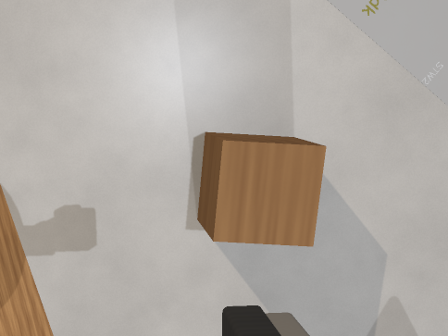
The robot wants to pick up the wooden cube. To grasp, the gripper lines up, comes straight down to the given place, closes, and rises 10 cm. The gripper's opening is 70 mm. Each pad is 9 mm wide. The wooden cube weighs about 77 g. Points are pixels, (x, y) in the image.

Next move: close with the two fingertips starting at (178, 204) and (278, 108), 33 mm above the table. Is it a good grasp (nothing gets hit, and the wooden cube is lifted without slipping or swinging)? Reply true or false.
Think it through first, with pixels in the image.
Way in: clear.
The fingers overlap it by 18 mm from their tips.
They meet a corner or a slope.
That's too steep for friction to hold.
Answer: false
